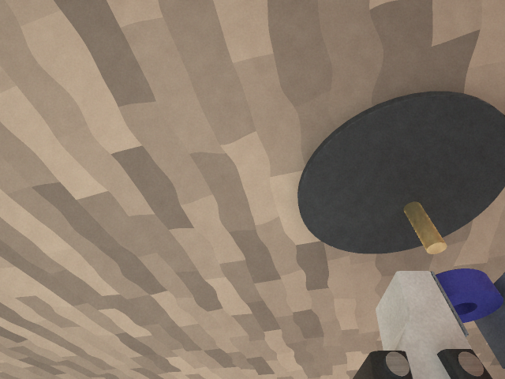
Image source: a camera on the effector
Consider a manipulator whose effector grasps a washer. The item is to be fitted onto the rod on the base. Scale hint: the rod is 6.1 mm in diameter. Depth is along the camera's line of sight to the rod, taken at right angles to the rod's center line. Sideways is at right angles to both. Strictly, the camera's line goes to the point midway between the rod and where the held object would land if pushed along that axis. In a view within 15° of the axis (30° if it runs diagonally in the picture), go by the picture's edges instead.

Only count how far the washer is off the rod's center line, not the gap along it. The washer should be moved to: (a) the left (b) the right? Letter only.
b
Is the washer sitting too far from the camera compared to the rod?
Yes
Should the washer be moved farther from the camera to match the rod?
No
